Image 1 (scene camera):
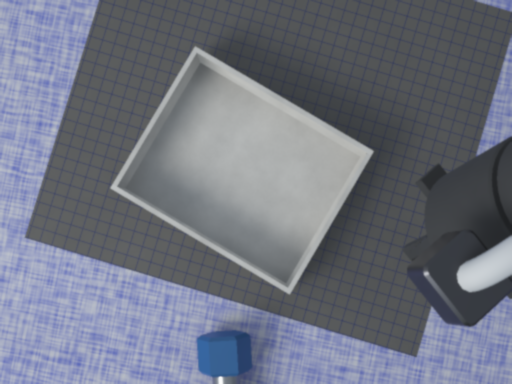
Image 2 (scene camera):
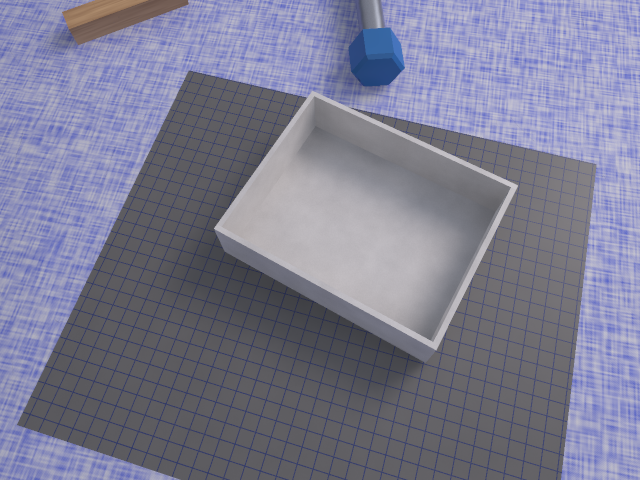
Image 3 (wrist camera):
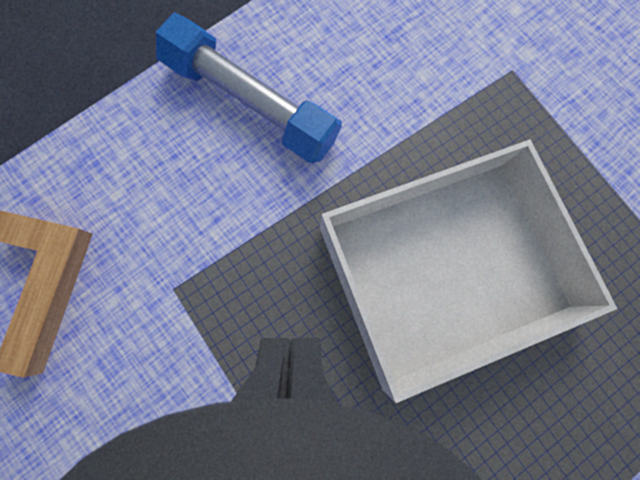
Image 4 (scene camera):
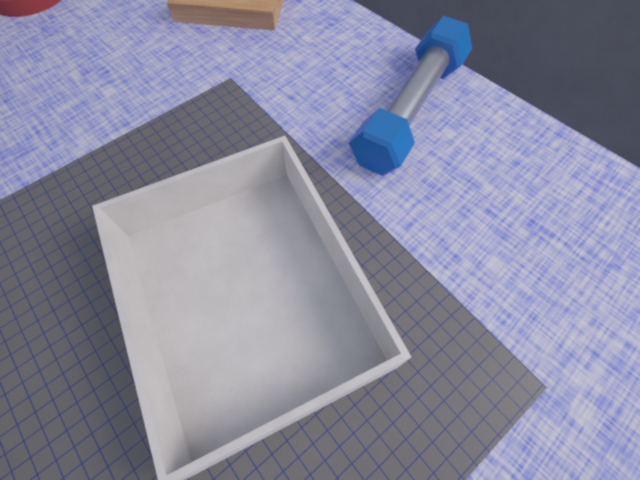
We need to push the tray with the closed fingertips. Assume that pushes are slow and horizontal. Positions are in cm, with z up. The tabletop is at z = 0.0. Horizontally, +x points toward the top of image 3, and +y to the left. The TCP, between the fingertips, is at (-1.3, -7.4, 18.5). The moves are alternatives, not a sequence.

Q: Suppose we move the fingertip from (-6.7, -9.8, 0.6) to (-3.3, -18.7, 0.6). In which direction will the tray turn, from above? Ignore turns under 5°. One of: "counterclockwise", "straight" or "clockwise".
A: counterclockwise

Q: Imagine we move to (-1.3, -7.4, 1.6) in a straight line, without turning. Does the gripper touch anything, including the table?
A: No

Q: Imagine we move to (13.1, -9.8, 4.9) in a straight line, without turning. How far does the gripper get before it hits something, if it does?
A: All the way

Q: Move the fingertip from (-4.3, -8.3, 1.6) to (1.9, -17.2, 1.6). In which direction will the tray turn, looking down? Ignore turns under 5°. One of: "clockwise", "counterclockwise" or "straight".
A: straight

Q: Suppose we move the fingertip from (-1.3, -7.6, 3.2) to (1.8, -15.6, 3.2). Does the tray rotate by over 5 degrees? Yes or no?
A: No

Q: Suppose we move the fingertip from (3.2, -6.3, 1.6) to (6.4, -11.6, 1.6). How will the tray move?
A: It slides, and turns clockwise by about 10° (seen from above).
